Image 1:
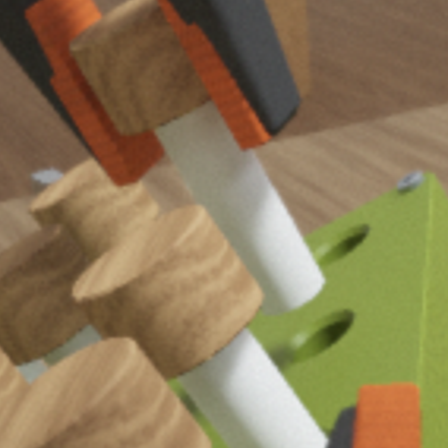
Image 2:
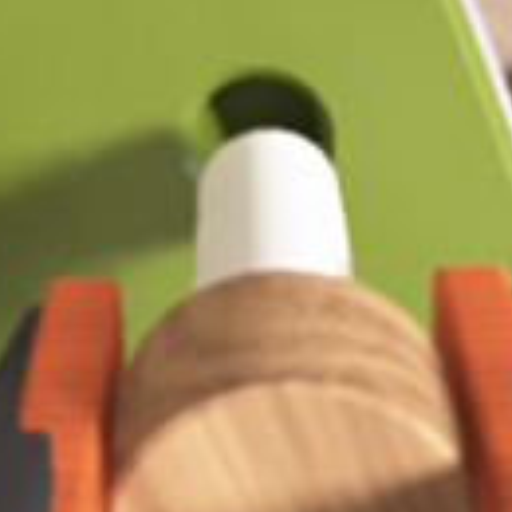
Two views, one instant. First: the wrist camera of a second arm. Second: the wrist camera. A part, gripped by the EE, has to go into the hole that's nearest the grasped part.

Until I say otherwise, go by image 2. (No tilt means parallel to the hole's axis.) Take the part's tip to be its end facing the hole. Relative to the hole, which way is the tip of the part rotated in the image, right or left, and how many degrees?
Left, 6 degrees
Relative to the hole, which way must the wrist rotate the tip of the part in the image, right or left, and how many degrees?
Right, 6 degrees
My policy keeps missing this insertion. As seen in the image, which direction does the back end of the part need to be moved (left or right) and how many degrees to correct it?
Left, 6 degrees
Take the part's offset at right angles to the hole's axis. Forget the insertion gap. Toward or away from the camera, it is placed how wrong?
Too far away from the camera
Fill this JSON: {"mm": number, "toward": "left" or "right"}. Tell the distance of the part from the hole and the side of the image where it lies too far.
{"mm": 2.3, "toward": "right"}
